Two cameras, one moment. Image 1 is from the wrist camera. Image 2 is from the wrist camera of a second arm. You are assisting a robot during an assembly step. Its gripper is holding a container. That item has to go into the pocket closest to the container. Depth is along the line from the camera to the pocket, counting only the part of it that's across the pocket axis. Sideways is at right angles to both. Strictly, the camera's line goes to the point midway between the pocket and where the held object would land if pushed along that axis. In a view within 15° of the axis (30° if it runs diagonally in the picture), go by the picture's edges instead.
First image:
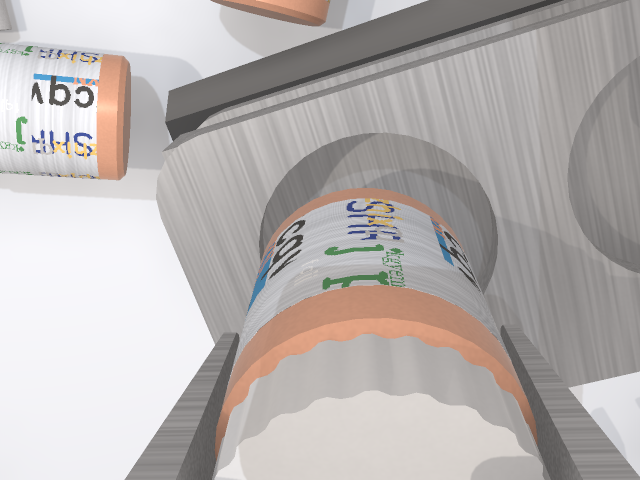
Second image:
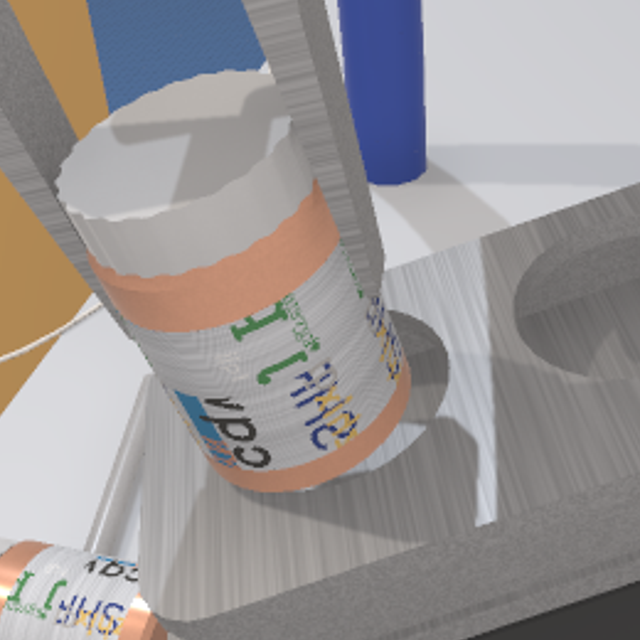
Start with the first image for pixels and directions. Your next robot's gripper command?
Move the container 3.5 mm right and 6.6 mm towards the camera. Then push it straight in.
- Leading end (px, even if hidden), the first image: (363, 283)
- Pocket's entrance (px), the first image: (377, 250)
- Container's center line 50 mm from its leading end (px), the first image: (373, 434)
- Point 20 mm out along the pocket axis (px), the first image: (380, 290)
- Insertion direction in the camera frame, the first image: [0.05, -0.37, 0.93]
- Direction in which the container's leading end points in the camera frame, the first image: [0.03, -0.39, 0.92]
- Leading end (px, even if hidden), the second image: (308, 408)
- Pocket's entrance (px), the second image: (332, 392)
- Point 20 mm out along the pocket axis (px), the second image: (300, 325)
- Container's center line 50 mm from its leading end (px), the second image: (218, 225)
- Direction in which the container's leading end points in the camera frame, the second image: [0.26, 0.75, 0.60]
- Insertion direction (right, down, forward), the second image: [0.28, 0.76, 0.58]
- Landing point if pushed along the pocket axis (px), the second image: (313, 417)
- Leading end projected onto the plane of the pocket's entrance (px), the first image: (362, 278)
